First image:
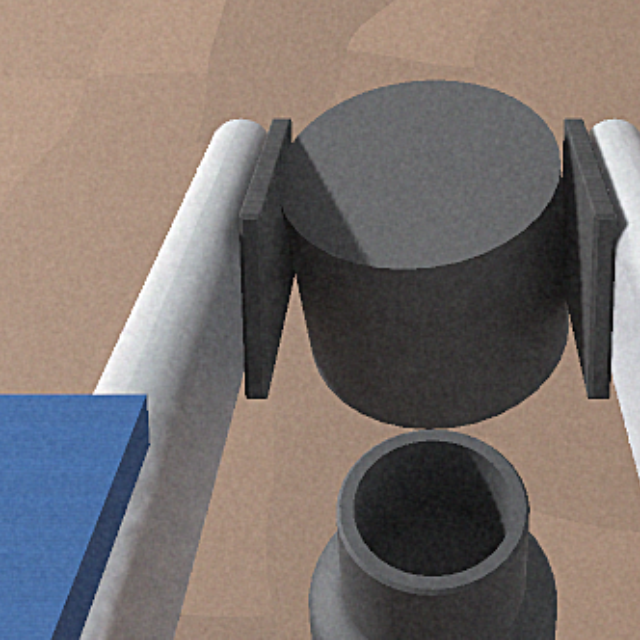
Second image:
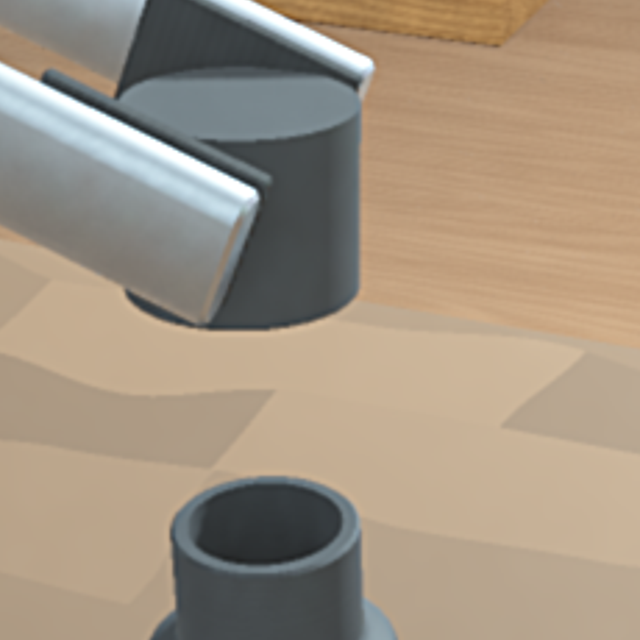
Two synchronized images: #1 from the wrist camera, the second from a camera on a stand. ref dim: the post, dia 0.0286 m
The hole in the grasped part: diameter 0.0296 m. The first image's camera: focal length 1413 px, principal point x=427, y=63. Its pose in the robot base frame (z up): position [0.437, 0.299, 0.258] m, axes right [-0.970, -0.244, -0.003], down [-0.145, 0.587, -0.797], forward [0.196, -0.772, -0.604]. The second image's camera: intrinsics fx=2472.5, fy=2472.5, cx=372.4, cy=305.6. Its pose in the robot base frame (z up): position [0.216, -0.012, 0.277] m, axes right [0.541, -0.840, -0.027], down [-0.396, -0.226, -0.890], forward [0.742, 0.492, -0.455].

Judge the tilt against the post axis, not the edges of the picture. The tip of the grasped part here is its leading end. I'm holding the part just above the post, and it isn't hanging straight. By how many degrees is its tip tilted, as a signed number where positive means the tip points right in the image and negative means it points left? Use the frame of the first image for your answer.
5°
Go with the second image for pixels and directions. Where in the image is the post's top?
x=265, y=523
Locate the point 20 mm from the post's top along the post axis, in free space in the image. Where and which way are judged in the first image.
x=432, y=417
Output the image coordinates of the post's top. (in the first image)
x=432, y=505
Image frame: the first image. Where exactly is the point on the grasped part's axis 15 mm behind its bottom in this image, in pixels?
x=428, y=243
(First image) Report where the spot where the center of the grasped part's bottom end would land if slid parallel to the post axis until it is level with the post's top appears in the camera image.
x=439, y=512
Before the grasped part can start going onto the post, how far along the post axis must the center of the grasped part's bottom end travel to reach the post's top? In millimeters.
40 mm
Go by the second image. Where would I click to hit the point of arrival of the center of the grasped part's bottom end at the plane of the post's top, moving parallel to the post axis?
x=255, y=525
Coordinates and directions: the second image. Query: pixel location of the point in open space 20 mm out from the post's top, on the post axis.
x=258, y=406
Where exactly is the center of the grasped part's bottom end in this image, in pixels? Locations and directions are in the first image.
x=439, y=326
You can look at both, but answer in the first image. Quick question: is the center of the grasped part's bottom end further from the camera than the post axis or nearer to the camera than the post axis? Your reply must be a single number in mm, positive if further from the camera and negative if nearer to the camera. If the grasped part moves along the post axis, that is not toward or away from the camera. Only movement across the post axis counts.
-1
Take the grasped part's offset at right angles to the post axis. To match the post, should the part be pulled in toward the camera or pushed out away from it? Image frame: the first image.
Pushed out
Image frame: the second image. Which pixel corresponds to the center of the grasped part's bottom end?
x=242, y=287
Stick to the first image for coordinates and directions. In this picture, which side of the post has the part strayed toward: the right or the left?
It has strayed toward the right.
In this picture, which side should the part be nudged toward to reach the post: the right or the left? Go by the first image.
It should be nudged toward the left.
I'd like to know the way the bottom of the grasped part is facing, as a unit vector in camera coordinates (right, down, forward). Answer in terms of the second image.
[-0.01, 0.93, 0.38]
